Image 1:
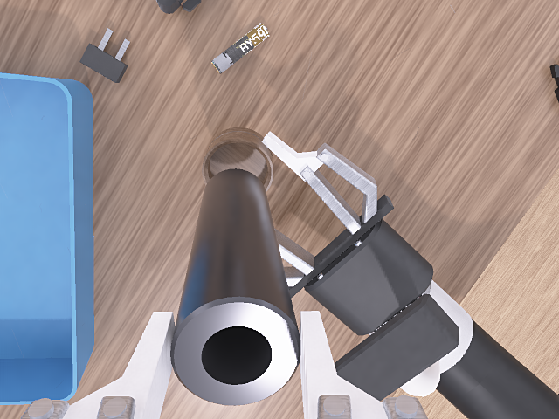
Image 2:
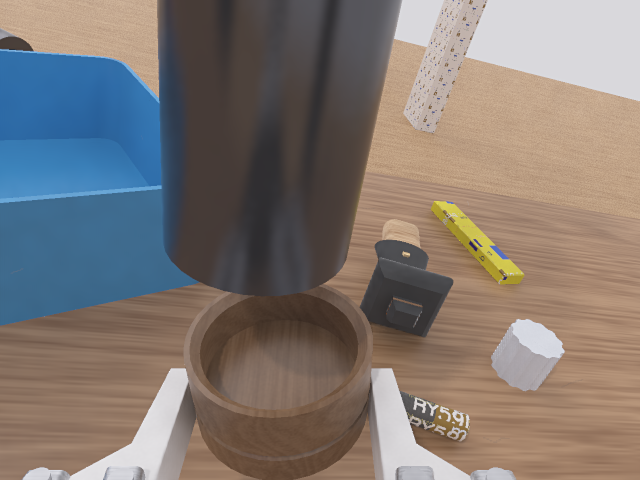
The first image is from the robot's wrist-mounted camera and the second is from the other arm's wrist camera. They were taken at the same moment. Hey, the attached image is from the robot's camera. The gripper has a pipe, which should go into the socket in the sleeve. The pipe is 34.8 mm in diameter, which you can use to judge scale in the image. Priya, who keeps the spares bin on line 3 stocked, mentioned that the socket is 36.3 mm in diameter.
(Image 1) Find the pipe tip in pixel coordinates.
[235, 199]
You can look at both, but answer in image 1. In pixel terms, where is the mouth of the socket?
[237, 172]
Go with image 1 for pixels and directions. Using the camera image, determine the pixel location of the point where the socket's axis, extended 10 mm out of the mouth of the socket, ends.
[236, 179]
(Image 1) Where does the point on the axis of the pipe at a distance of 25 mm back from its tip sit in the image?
[235, 215]
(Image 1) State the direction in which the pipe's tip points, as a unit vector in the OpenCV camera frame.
[-0.10, -0.34, 0.94]
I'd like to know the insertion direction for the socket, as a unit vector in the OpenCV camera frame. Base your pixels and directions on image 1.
[-0.03, -0.46, 0.89]
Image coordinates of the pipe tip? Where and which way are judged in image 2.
[257, 237]
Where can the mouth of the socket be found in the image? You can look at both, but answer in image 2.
[279, 337]
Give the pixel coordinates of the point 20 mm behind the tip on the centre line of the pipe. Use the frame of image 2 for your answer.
[267, 139]
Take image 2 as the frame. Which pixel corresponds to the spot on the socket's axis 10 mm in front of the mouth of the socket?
[277, 304]
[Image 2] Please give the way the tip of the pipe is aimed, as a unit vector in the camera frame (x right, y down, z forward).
[-0.15, 0.83, 0.54]
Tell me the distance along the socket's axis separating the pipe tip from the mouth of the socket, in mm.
29
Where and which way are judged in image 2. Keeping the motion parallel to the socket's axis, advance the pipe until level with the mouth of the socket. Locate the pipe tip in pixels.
[267, 345]
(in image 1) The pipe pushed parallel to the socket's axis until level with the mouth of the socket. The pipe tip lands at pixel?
[238, 178]
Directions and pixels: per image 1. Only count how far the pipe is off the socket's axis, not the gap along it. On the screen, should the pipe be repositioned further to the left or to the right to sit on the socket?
It should be repositioned further to the left.
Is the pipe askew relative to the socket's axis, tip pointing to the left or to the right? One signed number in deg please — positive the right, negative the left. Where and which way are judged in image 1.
-3
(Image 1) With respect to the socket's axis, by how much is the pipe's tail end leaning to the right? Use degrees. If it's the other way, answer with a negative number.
3
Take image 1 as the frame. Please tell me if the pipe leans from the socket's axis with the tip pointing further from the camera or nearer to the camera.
Further
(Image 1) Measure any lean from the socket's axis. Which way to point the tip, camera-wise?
Toward the camera.
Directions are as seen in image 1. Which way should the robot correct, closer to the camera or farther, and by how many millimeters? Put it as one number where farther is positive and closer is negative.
-4 mm
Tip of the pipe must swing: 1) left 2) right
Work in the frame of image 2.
2
